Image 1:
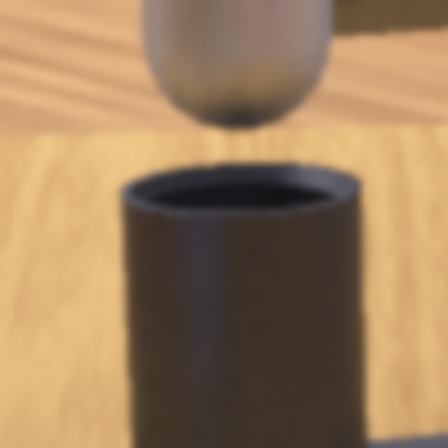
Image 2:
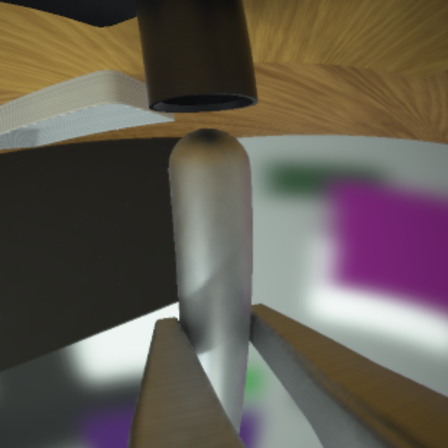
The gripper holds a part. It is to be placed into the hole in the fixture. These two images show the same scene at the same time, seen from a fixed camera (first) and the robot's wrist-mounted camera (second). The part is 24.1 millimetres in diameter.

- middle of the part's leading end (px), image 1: [239, 128]
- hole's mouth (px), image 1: [241, 187]
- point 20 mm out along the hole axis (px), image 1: [236, 30]
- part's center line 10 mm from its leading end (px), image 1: [237, 49]
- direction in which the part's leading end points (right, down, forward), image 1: [0.03, 0.92, 0.40]
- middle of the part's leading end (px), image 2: [206, 129]
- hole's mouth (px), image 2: [203, 104]
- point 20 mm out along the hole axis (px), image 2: [209, 170]
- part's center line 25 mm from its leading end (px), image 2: [212, 212]
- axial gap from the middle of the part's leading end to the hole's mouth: 7.6 mm
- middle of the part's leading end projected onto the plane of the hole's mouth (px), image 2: [203, 104]
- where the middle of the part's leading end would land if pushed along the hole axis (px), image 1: [241, 187]

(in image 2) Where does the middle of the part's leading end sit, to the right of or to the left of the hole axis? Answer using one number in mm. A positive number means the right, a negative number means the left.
+0.1
